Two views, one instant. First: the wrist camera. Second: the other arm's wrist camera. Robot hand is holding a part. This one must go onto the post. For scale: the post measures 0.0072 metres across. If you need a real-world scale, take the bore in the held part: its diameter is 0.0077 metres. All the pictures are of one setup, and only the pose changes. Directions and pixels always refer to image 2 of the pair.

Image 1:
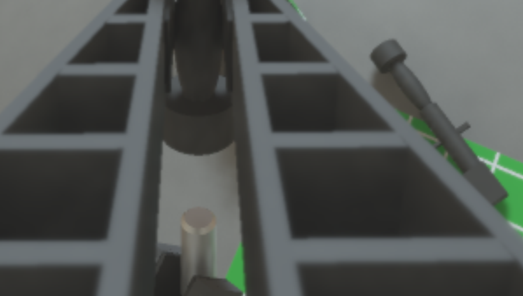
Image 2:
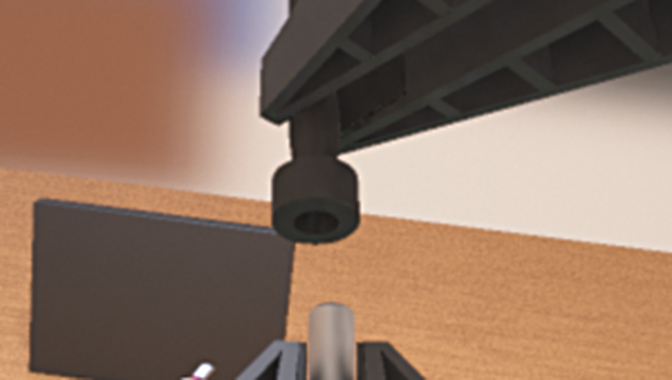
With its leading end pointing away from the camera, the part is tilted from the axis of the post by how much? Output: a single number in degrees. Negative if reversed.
-2

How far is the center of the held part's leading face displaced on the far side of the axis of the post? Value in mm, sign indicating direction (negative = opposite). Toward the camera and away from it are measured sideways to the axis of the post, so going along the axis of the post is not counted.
2.9
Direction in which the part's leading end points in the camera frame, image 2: [0.03, 0.86, -0.51]

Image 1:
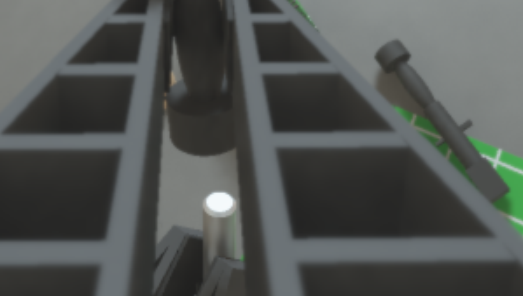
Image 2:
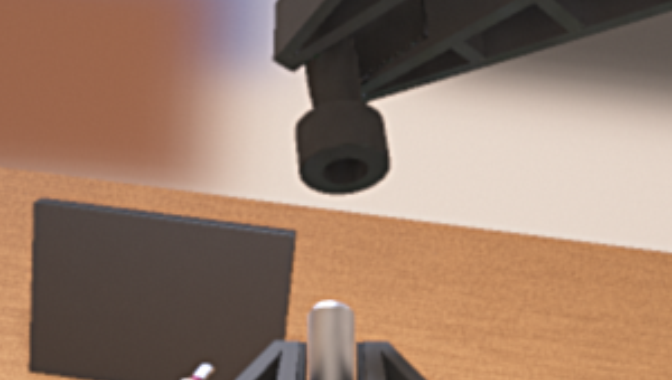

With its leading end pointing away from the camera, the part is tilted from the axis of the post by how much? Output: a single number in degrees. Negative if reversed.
1

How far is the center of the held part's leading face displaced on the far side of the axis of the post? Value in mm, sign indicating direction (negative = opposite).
-5.9
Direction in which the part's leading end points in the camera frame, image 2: [0.10, 0.87, -0.48]

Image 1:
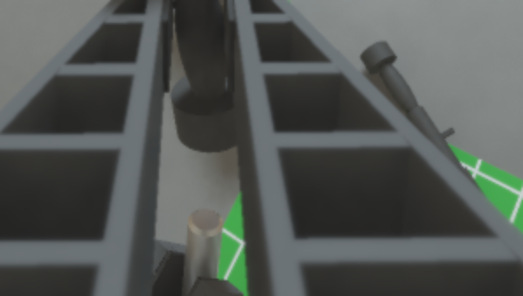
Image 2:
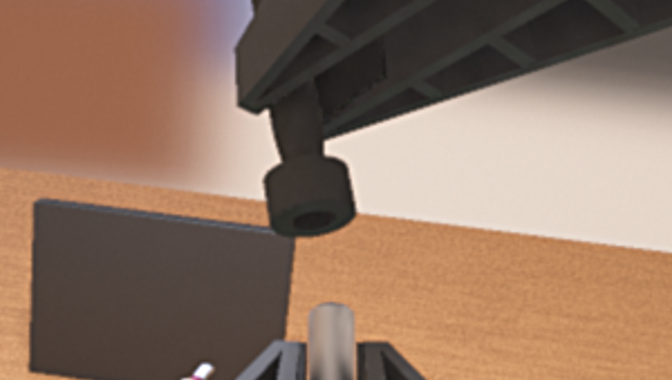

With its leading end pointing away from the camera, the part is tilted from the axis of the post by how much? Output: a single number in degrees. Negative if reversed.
7

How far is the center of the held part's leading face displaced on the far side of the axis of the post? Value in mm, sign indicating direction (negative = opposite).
3.9
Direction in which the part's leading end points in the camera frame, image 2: [0.16, 0.91, -0.37]

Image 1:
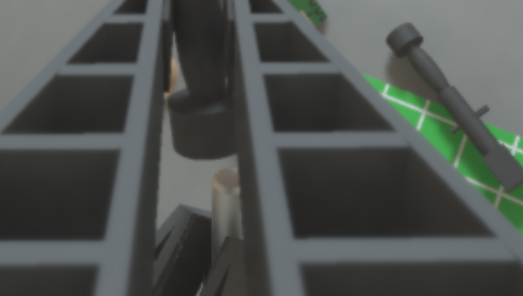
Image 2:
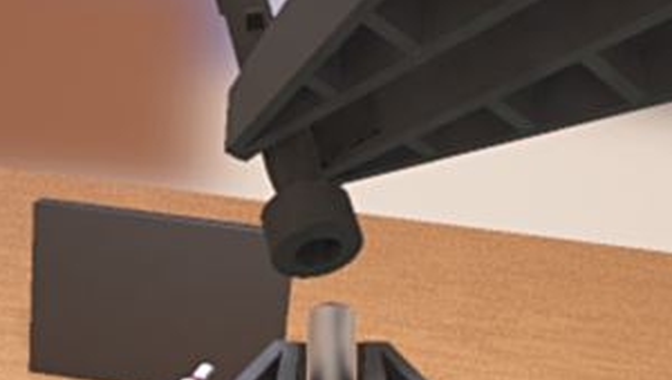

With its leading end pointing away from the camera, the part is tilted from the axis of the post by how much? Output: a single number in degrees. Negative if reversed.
-5

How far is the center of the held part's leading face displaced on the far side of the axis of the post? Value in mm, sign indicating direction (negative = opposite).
-2.7
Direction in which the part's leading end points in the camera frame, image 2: [0.24, 0.80, -0.55]

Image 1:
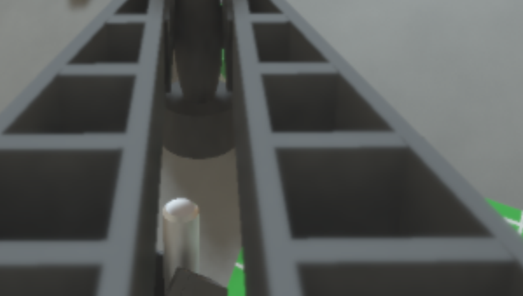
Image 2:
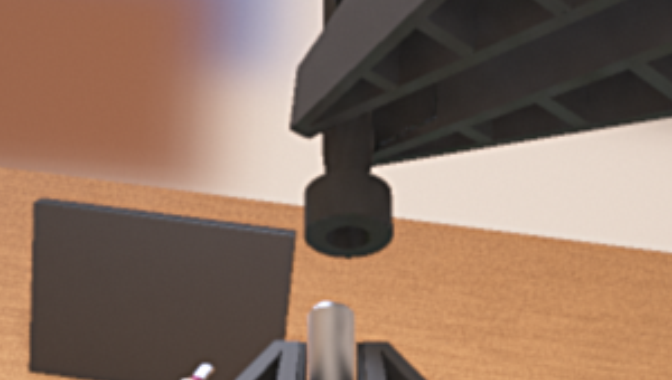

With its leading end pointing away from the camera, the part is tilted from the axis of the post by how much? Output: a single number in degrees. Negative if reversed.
0

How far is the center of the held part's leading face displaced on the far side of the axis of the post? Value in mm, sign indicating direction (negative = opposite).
2.8
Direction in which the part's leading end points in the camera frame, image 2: [0.00, 0.87, -0.49]

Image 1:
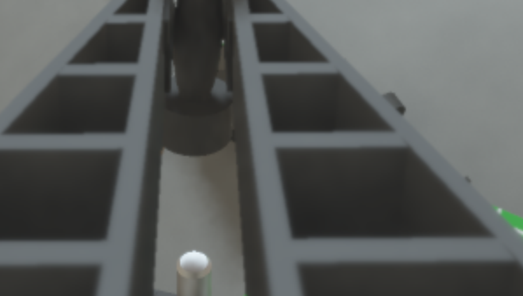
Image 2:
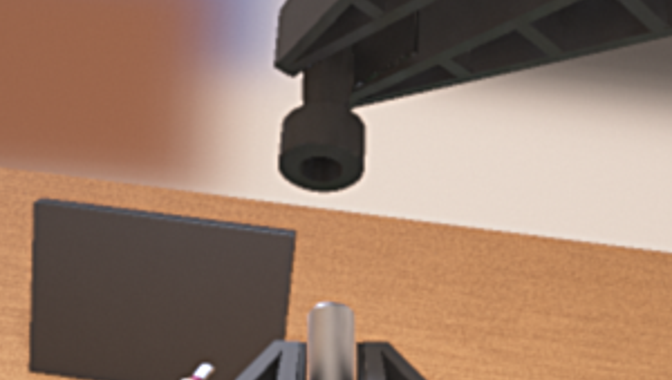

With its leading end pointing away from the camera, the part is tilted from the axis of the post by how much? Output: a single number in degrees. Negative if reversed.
-1

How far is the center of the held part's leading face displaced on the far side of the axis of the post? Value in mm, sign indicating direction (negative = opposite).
1.7
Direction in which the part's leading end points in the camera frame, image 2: [-0.05, 0.86, -0.51]
